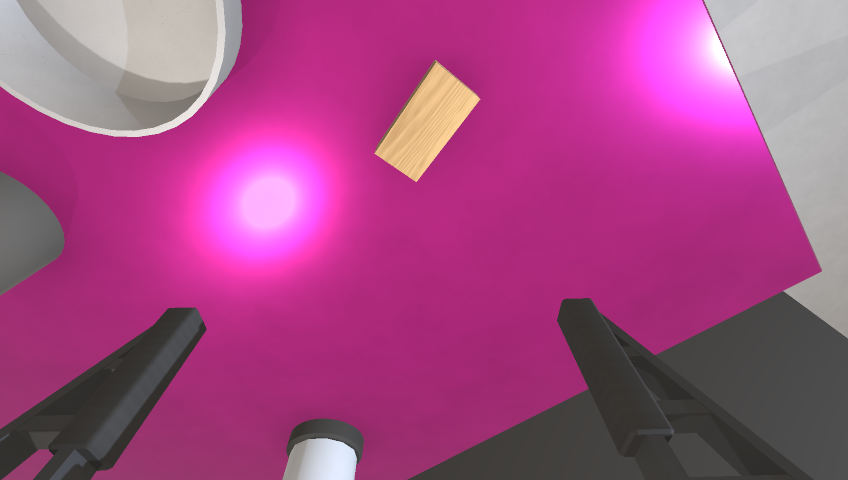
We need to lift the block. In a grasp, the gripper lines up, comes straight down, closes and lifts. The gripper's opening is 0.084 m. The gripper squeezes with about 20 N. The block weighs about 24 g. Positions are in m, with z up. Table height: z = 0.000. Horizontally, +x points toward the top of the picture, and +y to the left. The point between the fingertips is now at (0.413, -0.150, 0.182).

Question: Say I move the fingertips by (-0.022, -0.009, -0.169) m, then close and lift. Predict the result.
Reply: It slips out as the fingers close.

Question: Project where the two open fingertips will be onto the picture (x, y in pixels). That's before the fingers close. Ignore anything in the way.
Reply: (356, 163) and (480, 160)

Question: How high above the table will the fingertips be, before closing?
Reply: 0.012 m

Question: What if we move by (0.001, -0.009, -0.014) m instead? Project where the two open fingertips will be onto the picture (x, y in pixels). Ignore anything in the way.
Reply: (262, 275) and (573, 268)
